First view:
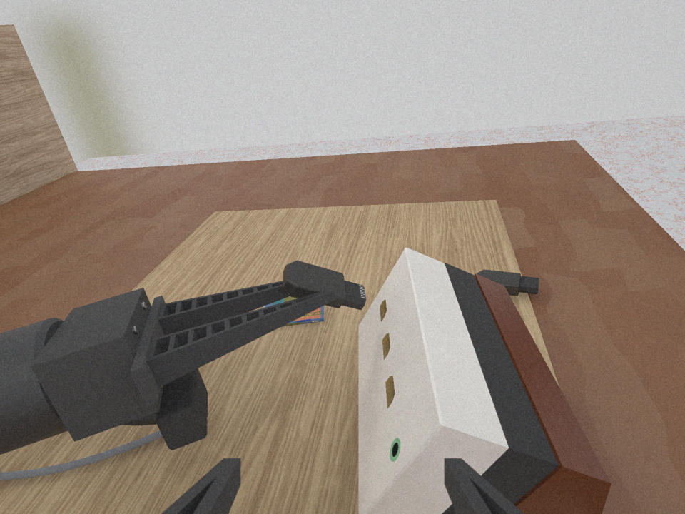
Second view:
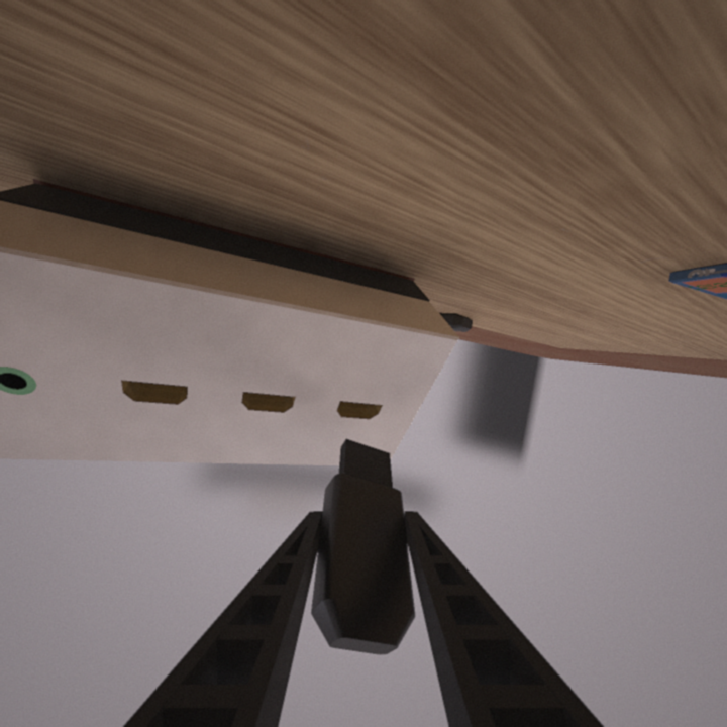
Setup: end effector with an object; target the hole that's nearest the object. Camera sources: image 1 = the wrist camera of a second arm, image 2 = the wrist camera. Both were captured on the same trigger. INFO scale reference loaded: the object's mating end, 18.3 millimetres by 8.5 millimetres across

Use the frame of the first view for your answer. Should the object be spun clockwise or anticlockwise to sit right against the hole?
anticlockwise

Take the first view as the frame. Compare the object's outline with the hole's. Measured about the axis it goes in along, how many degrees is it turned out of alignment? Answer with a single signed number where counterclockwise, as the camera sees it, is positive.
-8 degrees

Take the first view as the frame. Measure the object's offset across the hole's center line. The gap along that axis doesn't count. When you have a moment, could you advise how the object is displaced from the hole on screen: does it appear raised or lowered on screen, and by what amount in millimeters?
Raised, 3 mm

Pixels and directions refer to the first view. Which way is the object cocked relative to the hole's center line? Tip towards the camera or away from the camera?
Away

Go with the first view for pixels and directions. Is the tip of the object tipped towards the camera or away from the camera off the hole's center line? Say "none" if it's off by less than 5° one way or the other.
Away

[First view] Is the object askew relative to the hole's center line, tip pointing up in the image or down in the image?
Up

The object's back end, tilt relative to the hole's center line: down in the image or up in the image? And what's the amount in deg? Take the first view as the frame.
Down, 6°

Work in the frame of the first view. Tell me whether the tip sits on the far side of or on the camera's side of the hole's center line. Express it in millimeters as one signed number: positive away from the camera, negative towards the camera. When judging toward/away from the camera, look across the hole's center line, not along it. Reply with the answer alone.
-3

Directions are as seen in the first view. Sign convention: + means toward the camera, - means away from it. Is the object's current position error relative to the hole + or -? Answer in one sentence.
The error is +.
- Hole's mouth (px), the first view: (383, 309)
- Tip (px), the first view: (362, 296)
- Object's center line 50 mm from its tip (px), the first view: (294, 278)
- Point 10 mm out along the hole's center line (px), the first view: (370, 304)
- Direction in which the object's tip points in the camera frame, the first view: [0.89, 0.27, 0.36]
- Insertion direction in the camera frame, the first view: [0.91, 0.37, 0.18]
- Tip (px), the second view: (363, 452)
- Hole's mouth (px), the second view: (358, 410)
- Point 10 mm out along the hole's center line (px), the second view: (363, 428)
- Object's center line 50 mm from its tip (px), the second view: (363, 612)
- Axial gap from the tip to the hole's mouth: 18 mm
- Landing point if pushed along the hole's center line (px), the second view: (354, 417)
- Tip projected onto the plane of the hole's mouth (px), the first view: (385, 305)

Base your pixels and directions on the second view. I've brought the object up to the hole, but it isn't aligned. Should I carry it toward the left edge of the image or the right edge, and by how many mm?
The right edge, 2 mm

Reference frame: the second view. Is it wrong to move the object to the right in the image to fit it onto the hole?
No
